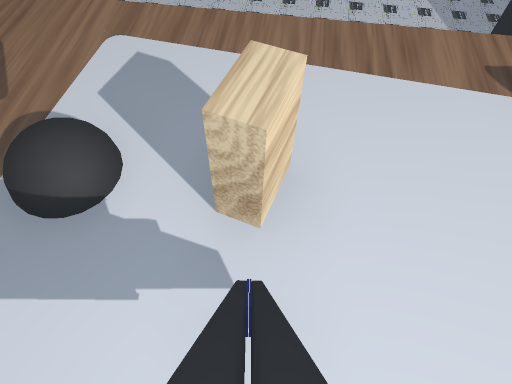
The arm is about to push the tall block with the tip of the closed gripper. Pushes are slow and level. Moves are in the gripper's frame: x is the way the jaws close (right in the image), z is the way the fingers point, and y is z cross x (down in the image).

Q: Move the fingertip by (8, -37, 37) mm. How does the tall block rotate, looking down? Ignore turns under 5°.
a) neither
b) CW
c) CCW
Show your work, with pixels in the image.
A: The push goes from (248, 292) to (267, 185).
In the image, it goes mostly up.
The center of mass is at (256, 143). Projected to the push's height, it's at (255, 171).
The push's line passes right of the center of mass.
Pushing up, right of the center of mass, turns it counterclockwise.
Answer: c
